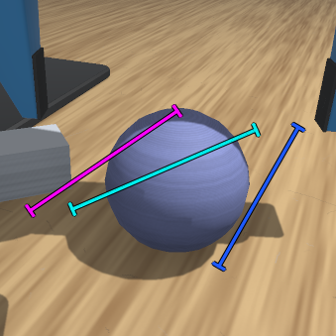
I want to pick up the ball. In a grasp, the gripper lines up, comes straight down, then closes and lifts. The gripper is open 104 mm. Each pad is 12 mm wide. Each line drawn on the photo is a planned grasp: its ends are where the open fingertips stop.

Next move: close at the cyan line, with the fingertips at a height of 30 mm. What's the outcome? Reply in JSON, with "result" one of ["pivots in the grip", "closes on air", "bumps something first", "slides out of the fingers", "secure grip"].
{"result": "secure grip"}
